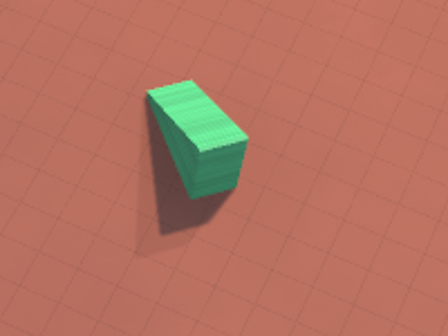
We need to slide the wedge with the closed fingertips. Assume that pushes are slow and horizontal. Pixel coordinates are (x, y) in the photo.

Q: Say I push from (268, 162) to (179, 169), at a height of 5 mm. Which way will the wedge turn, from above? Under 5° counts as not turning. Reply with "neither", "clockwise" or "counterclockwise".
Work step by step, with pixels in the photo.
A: In the photo, it goes mostly left.
The center of mass is at (200, 139). Projected to the push's height, it's at (198, 149).
The push's line passes below the center of mass.
Pushing left, below the center of mass, turns it clockwise.
Answer: clockwise
